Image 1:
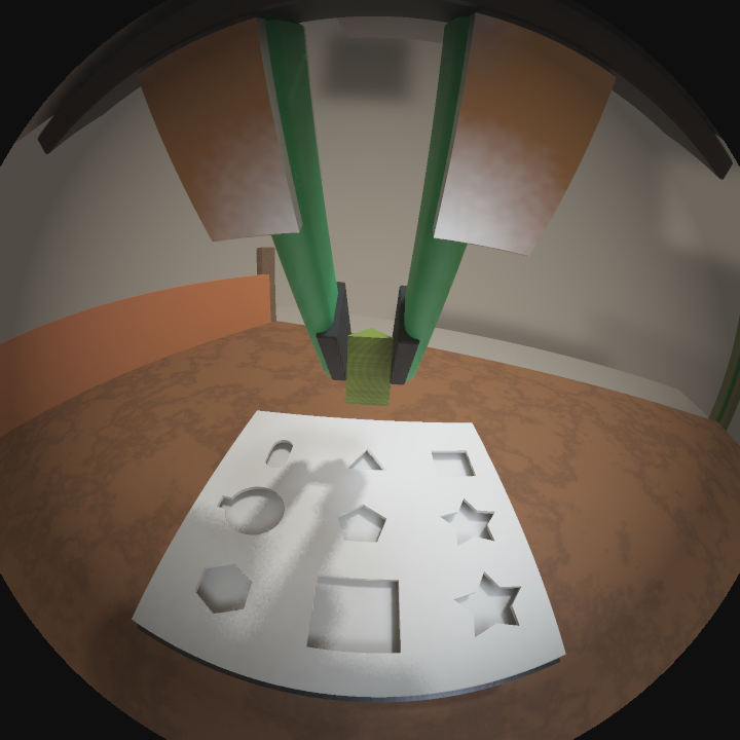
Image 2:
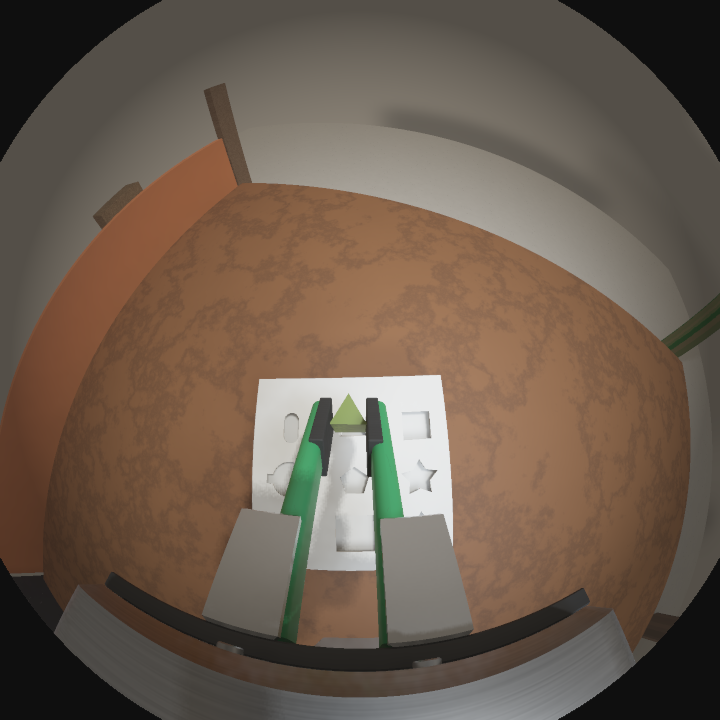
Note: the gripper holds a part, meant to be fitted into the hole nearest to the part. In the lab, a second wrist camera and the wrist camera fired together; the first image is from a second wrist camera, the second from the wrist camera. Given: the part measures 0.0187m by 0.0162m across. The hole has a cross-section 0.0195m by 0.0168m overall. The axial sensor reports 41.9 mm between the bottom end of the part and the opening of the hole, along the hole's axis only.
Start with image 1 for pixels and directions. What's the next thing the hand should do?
Shift the part 0.6 mm right and 4.0 mm to the far side. Then slide it straight in.
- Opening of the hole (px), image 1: (365, 461)
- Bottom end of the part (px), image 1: (367, 398)
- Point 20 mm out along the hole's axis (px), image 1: (367, 432)
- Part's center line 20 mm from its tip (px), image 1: (370, 357)
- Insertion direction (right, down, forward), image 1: [-0.05, 0.92, 0.39]
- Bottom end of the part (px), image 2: (350, 423)
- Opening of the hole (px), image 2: (353, 427)
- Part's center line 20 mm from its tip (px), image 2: (349, 417)
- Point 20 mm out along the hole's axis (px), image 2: (352, 423)
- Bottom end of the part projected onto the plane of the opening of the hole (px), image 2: (352, 433)
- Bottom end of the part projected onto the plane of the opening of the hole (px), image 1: (364, 466)
